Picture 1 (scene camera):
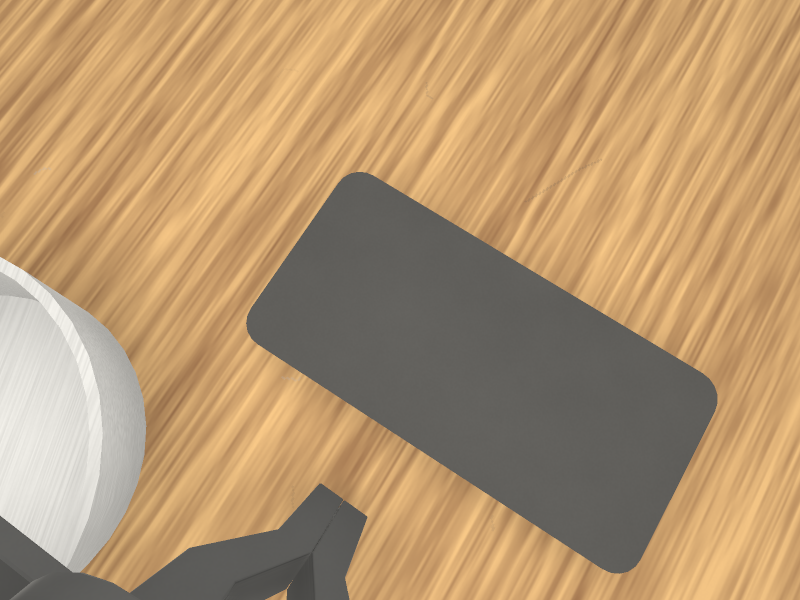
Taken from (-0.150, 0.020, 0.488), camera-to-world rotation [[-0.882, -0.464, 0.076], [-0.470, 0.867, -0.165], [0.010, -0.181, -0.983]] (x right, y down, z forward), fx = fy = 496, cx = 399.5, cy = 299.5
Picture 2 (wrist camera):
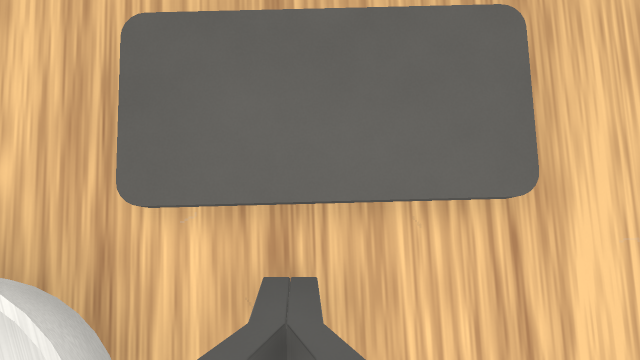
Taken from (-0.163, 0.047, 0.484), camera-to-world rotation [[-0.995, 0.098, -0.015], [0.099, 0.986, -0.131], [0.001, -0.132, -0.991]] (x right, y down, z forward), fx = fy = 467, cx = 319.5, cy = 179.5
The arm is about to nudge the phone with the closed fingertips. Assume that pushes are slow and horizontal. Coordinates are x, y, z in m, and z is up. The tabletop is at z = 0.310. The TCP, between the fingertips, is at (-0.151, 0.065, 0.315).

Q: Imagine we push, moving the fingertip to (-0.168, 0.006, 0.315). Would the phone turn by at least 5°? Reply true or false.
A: false

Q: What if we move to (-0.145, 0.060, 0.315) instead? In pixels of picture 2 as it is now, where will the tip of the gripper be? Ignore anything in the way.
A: (271, 283)

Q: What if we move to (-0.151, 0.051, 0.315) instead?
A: (287, 257)
